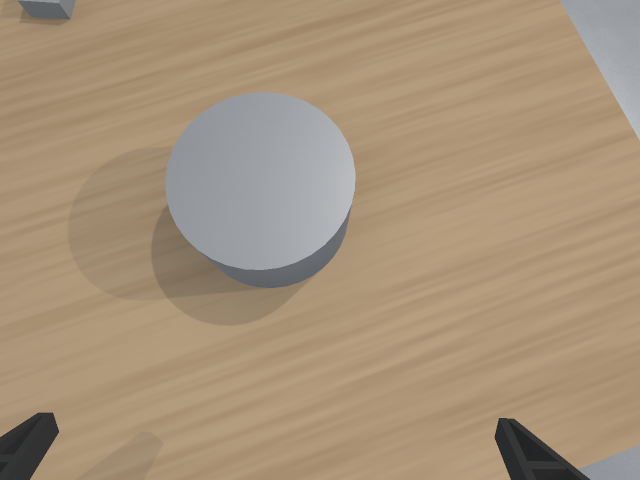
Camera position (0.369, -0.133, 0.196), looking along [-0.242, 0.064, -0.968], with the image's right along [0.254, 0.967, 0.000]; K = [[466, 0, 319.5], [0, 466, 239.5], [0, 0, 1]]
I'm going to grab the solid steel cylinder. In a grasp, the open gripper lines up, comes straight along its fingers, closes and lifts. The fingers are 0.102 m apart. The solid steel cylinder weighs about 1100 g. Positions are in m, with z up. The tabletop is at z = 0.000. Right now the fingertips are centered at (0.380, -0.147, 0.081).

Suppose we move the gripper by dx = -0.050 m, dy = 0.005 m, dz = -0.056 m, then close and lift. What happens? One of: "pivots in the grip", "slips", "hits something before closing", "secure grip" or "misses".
slips
